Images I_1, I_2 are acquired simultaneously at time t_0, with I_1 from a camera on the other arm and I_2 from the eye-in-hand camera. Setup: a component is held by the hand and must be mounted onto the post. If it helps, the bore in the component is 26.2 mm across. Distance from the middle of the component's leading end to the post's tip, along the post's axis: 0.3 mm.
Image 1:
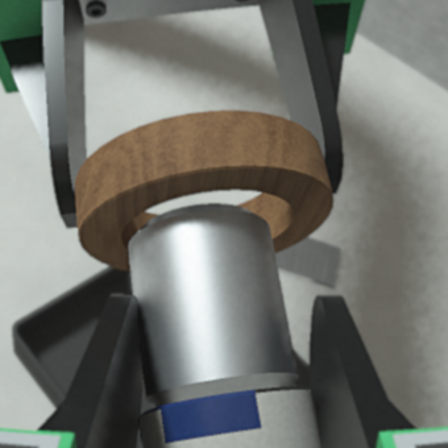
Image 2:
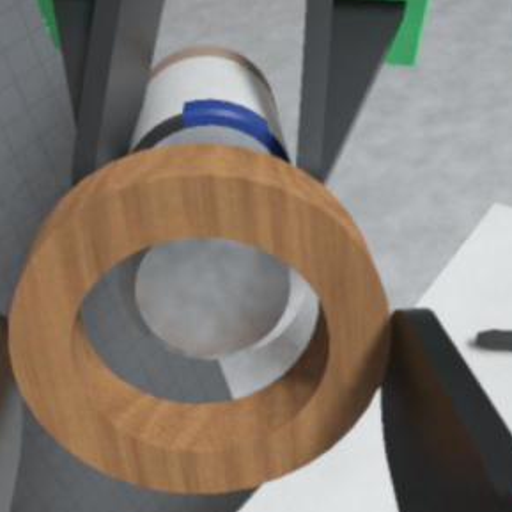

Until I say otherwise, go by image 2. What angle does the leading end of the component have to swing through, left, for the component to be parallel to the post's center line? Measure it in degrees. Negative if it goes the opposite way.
0
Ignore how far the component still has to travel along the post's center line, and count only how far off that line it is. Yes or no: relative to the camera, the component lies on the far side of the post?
Yes
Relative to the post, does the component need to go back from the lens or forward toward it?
Forward toward the lens, 2.1 mm.
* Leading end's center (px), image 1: x=207, y=230
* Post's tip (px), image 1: x=197, y=228
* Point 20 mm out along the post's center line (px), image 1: x=181, y=114
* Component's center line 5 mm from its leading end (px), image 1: x=203, y=200
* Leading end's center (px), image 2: x=199, y=309
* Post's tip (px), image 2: x=213, y=291
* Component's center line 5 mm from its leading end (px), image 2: x=199, y=334
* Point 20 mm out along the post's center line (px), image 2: x=217, y=404
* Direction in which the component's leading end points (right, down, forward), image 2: [-0.03, -0.35, 0.94]
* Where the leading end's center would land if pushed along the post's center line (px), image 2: x=199, y=307
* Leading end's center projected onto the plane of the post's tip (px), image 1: x=208, y=232
